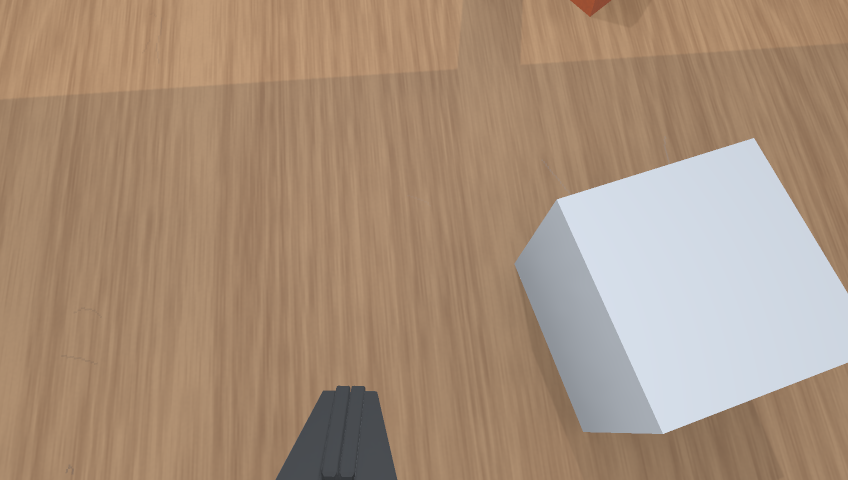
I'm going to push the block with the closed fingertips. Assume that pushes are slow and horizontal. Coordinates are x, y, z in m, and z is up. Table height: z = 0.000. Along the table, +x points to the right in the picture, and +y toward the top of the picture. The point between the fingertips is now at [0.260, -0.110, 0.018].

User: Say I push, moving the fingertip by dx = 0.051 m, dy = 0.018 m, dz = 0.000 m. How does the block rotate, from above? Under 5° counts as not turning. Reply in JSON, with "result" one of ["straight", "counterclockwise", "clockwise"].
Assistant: {"result": "straight"}

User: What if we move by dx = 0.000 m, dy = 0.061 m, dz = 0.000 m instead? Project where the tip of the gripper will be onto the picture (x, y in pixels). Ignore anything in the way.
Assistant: [364, 127]
